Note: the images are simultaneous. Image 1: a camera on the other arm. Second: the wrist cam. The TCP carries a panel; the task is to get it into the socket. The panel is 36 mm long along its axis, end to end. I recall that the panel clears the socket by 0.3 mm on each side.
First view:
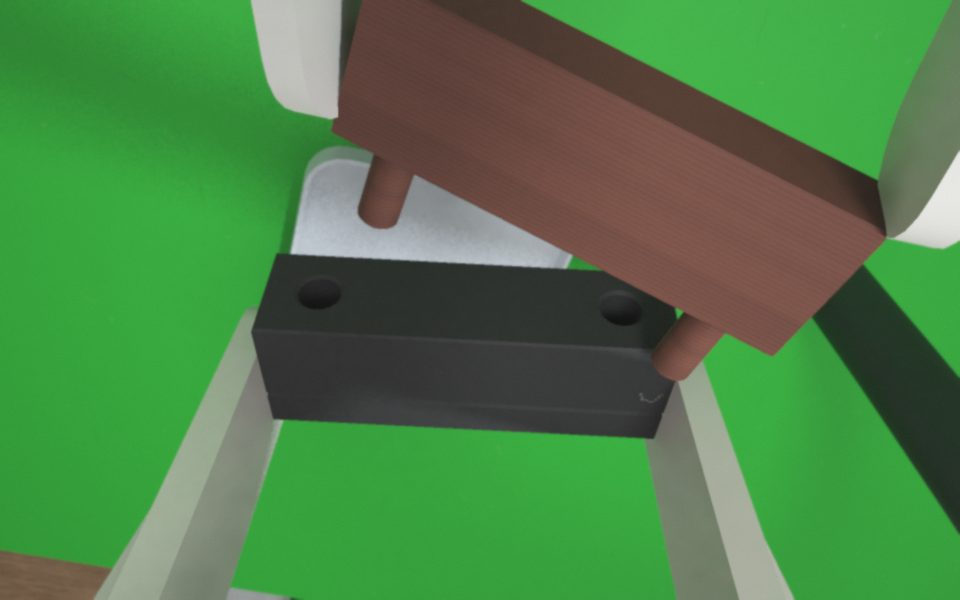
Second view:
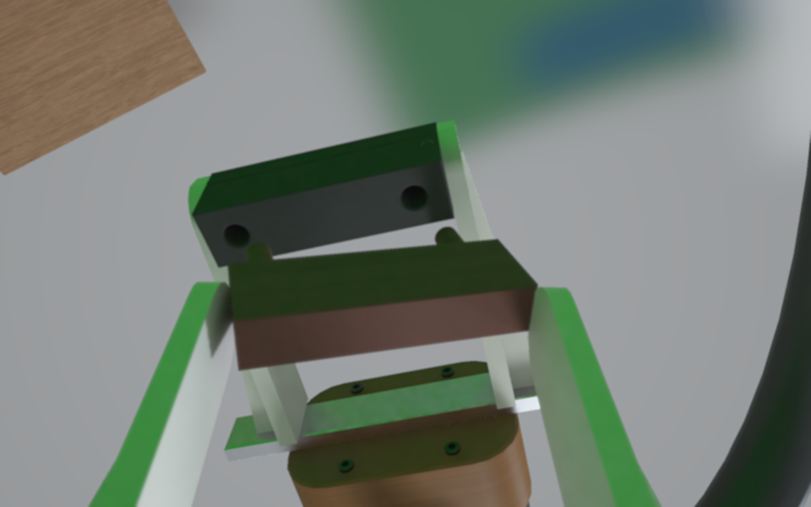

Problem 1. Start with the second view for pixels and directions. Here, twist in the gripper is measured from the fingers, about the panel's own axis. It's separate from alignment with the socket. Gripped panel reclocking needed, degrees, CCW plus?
+2°

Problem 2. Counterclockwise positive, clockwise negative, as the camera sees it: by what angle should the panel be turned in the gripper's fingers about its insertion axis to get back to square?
2°

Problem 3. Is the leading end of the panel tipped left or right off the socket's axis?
Left

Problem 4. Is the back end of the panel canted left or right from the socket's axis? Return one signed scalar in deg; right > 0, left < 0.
15

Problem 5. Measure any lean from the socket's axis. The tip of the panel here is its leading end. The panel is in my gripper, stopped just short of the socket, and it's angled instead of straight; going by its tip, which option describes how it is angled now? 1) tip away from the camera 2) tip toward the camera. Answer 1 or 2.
1

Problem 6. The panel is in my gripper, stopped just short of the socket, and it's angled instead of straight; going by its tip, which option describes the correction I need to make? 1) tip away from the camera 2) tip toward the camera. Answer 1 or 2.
2

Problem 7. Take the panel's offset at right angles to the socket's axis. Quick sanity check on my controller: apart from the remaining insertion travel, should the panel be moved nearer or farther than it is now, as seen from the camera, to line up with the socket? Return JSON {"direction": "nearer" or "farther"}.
{"direction": "nearer"}

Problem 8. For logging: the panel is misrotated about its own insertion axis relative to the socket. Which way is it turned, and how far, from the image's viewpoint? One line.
clockwise 18 degrees

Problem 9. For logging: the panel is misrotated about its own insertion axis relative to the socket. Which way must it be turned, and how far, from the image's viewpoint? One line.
counterclockwise 18 degrees

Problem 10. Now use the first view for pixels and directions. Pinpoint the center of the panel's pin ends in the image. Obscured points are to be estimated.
(521, 291)

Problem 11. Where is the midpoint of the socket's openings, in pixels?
(470, 299)

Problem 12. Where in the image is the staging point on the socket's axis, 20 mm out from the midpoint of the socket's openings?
(476, 199)

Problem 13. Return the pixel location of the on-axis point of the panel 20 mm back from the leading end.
(578, 188)

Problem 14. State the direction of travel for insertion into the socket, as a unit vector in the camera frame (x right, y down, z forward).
[-0.04, 0.70, 0.71]

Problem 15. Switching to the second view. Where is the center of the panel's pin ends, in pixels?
(355, 243)

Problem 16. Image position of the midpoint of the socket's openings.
(323, 217)

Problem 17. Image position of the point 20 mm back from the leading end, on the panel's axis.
(375, 285)

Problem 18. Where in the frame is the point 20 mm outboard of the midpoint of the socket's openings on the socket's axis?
(316, 262)

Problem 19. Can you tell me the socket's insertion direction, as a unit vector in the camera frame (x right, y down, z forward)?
[-0.01, -0.57, 0.82]

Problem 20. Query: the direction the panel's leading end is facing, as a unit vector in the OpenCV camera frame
[-0.29, -0.48, 0.83]

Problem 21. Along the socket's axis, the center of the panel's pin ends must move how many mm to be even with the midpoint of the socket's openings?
7.5 mm

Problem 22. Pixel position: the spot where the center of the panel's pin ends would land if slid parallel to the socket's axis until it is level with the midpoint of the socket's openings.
(356, 227)

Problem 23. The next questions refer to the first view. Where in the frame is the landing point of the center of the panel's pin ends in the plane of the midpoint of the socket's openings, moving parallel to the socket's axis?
(517, 325)
